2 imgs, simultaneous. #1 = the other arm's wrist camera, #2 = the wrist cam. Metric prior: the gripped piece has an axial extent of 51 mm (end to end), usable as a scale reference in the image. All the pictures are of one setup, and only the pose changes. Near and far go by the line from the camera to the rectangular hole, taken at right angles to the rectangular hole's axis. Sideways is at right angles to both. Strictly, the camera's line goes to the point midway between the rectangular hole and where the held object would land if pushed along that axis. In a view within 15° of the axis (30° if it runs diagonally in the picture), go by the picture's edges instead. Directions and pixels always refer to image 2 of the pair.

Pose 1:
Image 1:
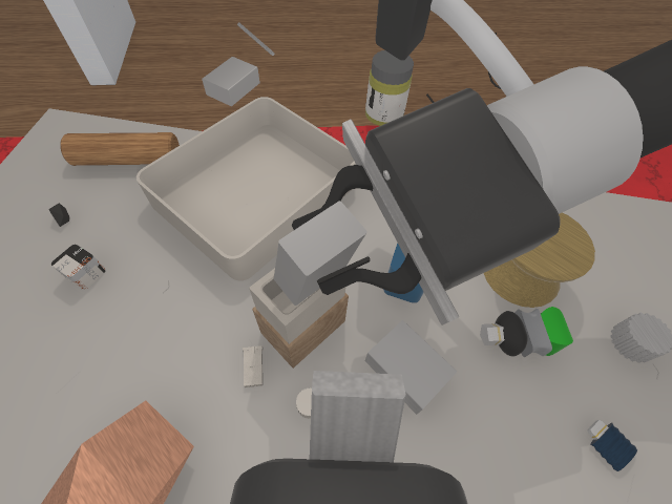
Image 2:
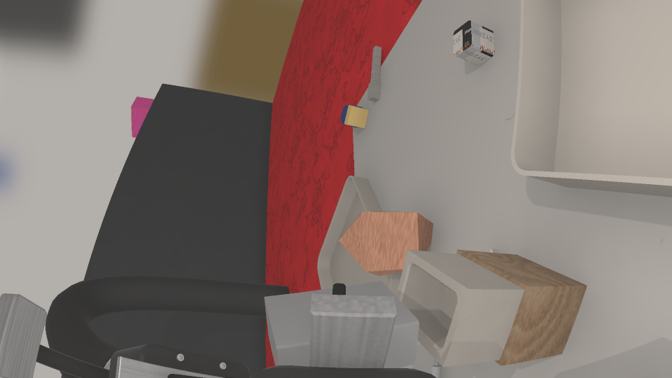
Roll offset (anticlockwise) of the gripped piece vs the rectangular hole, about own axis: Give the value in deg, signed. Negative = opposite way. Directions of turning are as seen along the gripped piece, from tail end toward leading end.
-3
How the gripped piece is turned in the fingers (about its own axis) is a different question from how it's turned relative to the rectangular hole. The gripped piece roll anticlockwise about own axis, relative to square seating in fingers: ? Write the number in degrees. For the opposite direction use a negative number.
15
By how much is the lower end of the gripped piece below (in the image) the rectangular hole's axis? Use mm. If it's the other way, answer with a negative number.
7.4
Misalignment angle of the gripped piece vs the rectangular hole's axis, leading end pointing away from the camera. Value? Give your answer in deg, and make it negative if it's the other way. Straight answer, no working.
-6
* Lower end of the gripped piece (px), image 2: x=396, y=320

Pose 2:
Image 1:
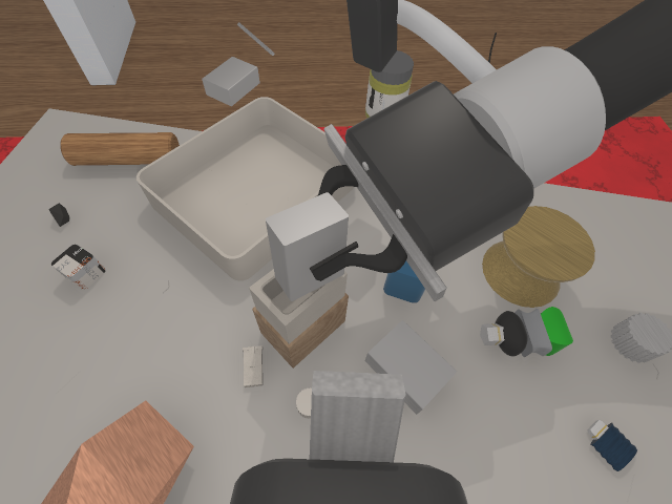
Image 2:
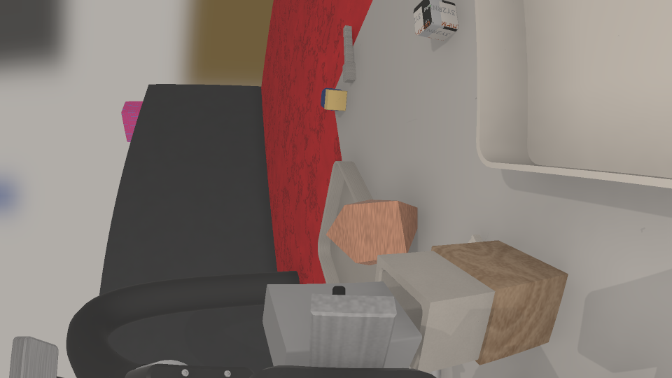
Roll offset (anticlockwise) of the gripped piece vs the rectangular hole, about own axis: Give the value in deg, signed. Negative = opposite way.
-11
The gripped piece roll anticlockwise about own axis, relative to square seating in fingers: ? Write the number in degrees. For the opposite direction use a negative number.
4
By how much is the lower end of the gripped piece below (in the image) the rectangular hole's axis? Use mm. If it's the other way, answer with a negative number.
6.1
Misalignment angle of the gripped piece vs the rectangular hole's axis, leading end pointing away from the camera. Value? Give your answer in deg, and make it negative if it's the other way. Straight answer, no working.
5
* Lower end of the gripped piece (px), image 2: x=394, y=325

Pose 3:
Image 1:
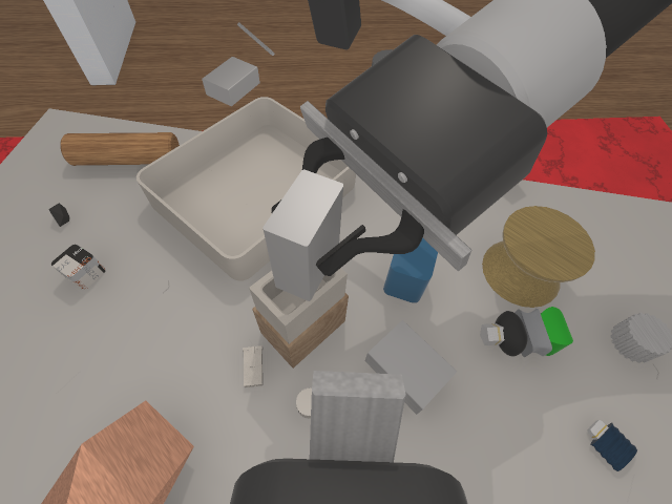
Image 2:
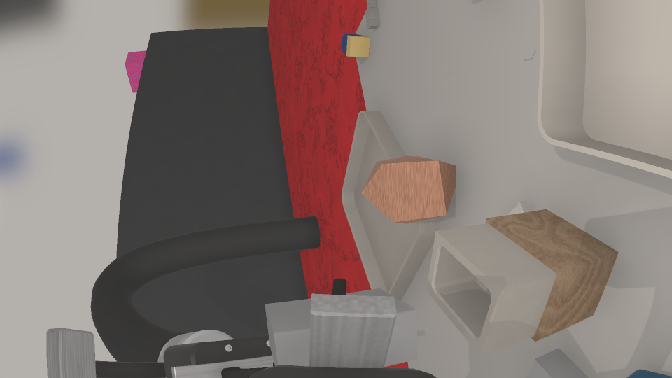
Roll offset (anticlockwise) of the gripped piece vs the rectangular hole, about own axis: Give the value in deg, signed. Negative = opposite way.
22
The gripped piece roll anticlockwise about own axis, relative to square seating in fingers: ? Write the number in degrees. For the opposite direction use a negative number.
28
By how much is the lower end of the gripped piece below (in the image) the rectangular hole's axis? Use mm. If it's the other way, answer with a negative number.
7.0
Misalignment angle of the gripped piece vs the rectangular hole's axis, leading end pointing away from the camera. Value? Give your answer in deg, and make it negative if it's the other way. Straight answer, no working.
0
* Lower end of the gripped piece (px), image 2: x=396, y=321

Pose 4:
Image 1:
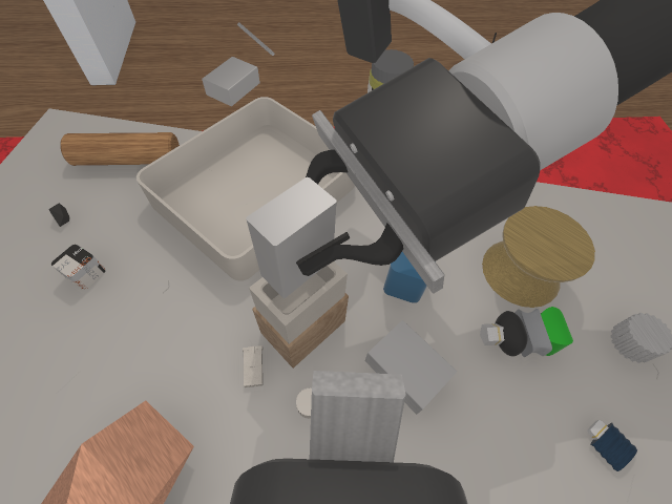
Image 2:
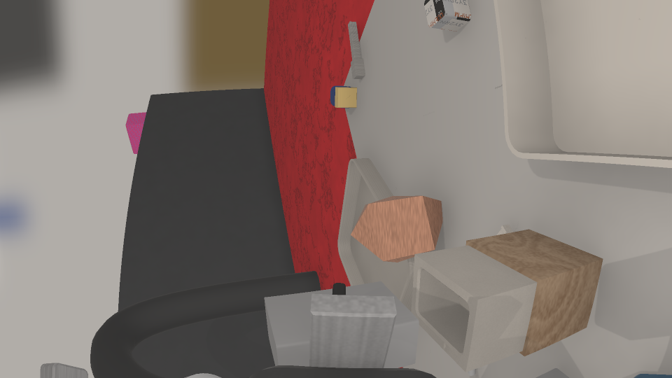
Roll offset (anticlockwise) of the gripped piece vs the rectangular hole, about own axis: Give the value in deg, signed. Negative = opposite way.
0
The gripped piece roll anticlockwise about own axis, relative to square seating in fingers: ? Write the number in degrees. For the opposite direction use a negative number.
16
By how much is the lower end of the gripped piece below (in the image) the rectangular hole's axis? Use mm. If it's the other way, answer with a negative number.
0.5
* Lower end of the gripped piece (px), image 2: x=396, y=320

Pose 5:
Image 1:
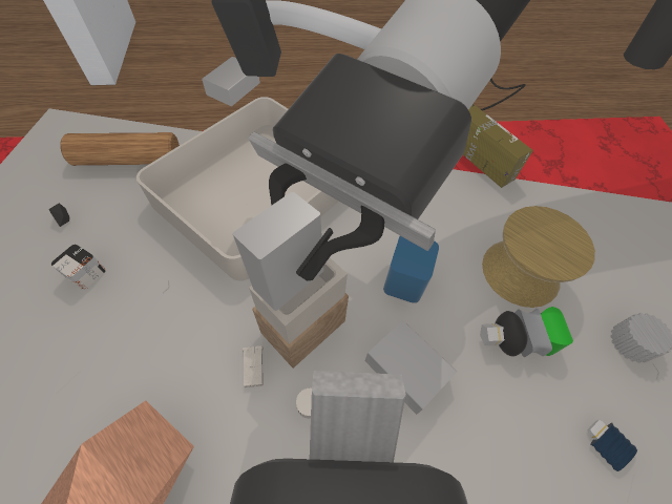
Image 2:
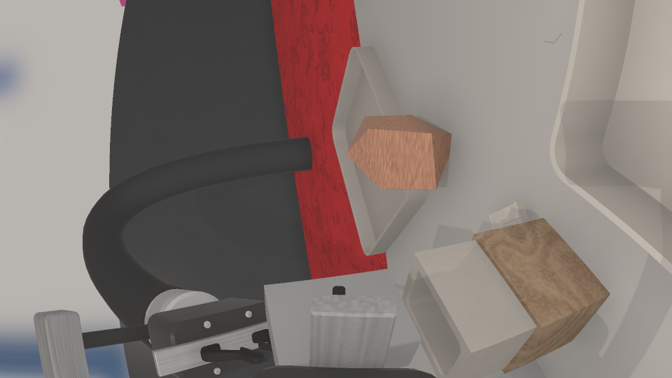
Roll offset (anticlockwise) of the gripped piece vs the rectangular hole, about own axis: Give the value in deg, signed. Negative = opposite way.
1
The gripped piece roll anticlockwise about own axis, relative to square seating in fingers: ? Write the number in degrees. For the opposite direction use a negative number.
-8
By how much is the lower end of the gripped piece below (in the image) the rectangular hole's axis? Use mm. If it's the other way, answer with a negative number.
-6.2
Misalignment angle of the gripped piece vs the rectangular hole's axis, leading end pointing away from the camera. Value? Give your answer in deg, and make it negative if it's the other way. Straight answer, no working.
2
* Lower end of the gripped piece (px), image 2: x=397, y=316
